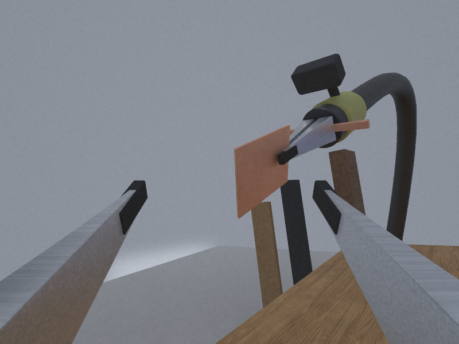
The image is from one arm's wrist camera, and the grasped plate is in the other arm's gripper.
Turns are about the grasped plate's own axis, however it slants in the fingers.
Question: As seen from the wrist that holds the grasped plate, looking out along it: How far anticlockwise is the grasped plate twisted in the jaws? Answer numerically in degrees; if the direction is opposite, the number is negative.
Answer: 14

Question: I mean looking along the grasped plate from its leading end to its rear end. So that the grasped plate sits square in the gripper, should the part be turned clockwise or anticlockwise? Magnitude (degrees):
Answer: 14 deg anticlockwise
